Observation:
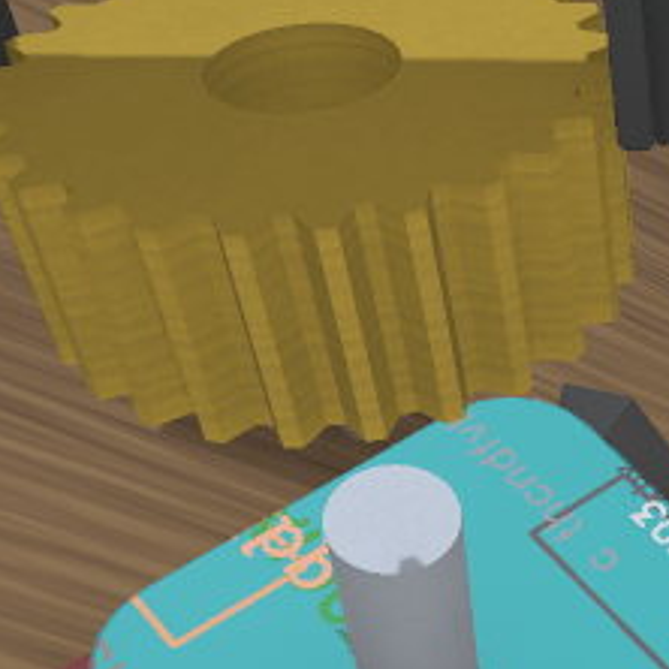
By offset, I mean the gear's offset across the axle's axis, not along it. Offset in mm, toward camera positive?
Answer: 2.2 mm
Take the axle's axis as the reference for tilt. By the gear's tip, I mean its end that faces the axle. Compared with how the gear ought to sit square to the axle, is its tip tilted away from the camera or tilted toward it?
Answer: Toward it
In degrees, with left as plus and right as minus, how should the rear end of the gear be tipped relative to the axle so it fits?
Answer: -3.0°
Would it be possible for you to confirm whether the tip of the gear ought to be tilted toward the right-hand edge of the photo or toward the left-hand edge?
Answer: It ought to be tilted toward the left-hand edge.
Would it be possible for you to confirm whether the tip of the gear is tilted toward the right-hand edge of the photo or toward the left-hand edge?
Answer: It is tilted toward the right-hand edge.
